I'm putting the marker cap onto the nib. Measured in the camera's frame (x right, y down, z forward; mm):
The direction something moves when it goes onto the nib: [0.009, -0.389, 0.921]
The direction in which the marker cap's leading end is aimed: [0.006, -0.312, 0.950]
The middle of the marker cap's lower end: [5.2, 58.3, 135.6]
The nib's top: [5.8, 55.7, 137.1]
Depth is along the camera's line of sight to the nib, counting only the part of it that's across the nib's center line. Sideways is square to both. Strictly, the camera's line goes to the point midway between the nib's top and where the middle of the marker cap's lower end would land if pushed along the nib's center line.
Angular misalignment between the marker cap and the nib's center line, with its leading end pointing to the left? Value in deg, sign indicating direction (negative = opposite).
0
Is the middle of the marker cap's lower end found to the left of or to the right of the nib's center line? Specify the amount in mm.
0.6 mm left
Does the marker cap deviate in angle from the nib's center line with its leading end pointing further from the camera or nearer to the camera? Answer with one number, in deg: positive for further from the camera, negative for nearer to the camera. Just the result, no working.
5
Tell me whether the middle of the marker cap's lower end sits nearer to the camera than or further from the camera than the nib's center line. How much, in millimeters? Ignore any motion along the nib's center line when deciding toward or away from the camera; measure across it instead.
1.8 mm further
